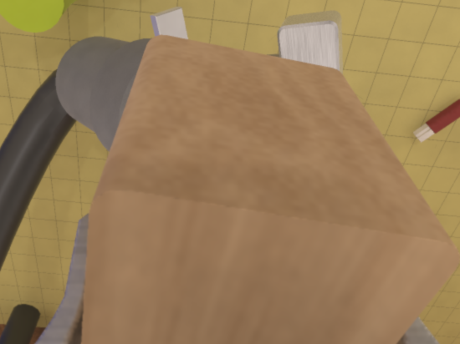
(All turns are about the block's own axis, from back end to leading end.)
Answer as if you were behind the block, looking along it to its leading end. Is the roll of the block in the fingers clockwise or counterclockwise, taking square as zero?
Clockwise
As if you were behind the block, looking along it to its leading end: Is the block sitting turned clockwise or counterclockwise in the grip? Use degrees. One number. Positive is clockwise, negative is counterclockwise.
12
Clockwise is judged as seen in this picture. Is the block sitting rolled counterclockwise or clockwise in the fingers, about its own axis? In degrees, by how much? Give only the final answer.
Clockwise, 12 deg
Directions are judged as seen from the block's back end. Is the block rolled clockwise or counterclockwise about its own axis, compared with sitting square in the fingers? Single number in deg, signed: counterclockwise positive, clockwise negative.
-12
